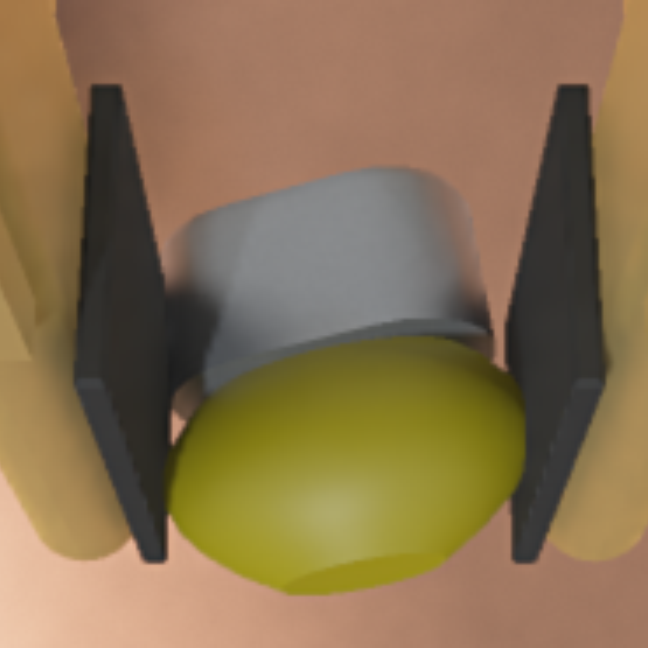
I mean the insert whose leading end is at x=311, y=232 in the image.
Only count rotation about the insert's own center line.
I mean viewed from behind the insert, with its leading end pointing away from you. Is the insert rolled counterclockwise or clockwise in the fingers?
counterclockwise

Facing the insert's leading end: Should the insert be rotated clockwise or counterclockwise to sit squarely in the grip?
counterclockwise

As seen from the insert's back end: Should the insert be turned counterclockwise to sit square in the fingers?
no

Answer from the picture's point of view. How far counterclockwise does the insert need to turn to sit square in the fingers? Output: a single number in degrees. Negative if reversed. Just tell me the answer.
-16
